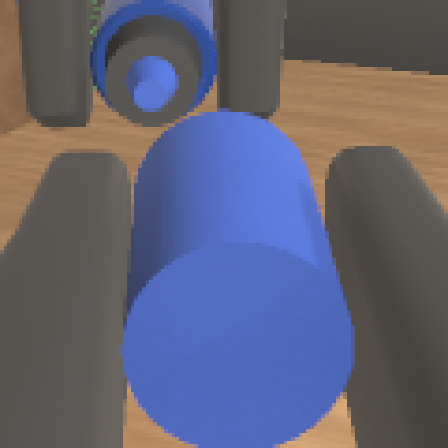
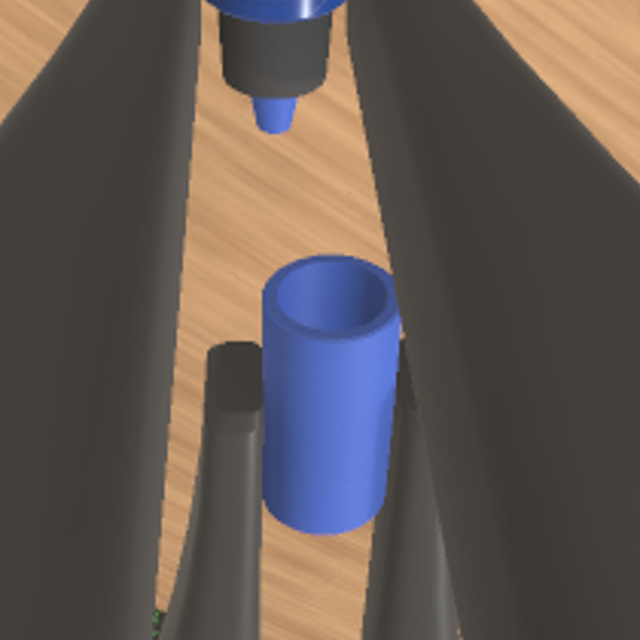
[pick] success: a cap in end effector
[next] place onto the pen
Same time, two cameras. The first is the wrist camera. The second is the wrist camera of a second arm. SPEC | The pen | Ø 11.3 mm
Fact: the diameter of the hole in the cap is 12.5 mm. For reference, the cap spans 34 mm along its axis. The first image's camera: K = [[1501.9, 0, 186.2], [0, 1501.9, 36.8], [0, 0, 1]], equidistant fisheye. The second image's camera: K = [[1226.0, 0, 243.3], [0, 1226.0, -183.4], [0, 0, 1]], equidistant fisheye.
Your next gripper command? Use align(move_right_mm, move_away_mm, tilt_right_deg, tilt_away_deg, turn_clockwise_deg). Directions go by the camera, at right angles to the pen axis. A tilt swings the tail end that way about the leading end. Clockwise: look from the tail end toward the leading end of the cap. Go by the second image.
align(-6.7, -3.5, 0, 0, 0)
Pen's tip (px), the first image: (150, 95)
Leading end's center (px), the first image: (223, 195)
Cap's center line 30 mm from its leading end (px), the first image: (236, 329)
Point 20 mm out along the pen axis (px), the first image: (145, 148)
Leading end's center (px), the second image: (332, 294)
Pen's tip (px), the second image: (273, 125)
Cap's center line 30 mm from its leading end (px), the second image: (324, 470)
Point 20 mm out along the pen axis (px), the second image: (271, 280)
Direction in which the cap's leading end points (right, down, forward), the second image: [-0.01, -0.95, -0.30]
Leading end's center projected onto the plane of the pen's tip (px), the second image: (340, 108)
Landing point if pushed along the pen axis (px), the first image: (217, 122)
